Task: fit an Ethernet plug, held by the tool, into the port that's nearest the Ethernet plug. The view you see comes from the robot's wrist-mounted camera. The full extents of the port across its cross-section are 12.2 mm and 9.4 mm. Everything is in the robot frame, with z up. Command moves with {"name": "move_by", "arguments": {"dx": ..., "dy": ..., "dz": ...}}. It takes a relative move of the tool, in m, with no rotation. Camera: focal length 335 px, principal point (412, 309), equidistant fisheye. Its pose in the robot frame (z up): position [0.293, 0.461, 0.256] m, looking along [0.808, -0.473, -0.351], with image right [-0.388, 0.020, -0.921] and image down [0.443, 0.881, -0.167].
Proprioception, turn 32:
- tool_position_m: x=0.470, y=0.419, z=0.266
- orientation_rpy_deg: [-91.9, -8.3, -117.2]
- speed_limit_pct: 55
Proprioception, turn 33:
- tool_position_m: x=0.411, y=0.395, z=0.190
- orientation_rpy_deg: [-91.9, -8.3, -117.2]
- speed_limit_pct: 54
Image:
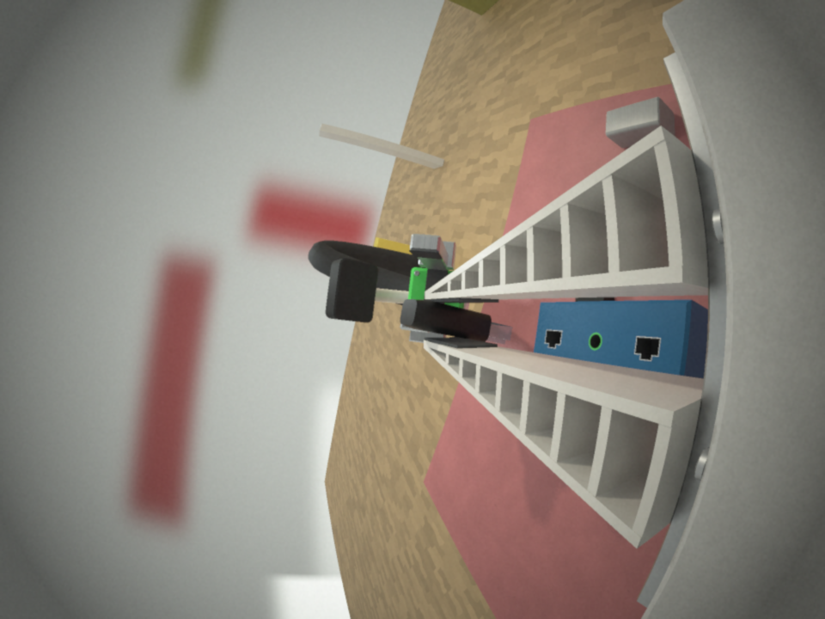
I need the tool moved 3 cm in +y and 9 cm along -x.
{"name": "move_by", "arguments": {"dx": -0.090, "dy": 0.030, "dz": 0.000}}
